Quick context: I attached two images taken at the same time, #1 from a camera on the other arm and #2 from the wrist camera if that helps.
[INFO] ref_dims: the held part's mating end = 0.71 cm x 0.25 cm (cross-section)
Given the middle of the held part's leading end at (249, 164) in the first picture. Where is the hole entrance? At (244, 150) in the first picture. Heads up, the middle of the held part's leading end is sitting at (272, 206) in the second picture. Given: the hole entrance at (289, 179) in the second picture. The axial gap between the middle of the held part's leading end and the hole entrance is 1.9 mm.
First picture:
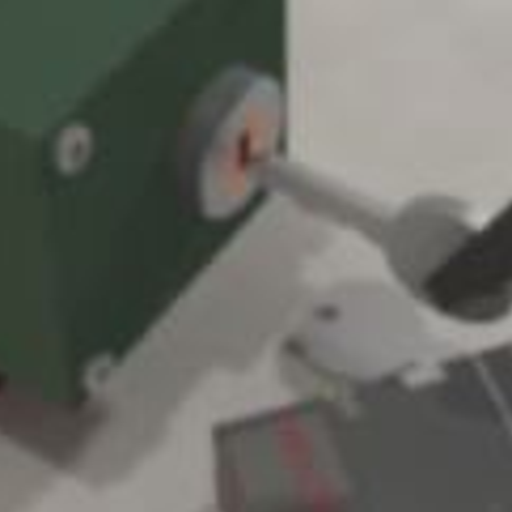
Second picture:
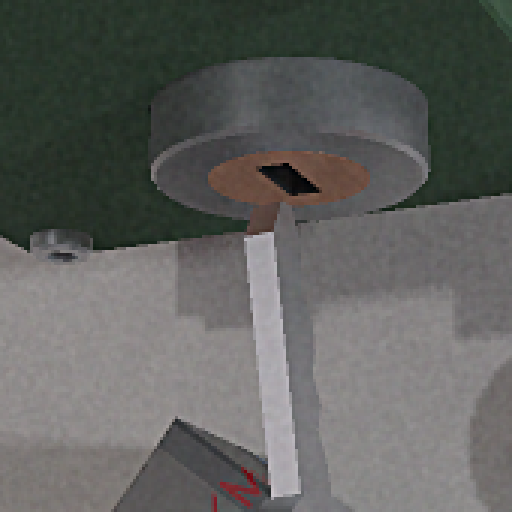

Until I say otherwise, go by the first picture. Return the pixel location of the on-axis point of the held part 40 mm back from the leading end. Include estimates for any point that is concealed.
(492, 277)

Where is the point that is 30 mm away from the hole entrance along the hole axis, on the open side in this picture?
(419, 230)

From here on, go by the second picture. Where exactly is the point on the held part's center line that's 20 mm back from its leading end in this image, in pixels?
(298, 451)

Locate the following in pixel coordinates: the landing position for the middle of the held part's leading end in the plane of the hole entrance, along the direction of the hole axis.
(272, 183)

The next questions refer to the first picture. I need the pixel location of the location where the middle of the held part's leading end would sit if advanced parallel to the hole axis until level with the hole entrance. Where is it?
(238, 159)

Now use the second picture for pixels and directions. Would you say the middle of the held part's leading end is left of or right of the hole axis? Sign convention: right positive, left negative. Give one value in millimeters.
-1.3

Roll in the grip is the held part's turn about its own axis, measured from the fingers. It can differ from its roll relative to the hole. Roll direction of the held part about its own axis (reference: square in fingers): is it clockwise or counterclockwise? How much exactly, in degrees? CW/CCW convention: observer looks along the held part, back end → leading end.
counterclockwise, 23.1 degrees

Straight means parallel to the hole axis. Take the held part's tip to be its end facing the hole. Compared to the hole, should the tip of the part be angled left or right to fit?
Right.

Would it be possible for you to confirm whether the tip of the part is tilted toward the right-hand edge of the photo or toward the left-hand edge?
It is tilted toward the left-hand edge.

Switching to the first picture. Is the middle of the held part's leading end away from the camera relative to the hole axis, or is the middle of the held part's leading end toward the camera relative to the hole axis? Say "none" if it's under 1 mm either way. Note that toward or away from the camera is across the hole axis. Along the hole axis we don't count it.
none
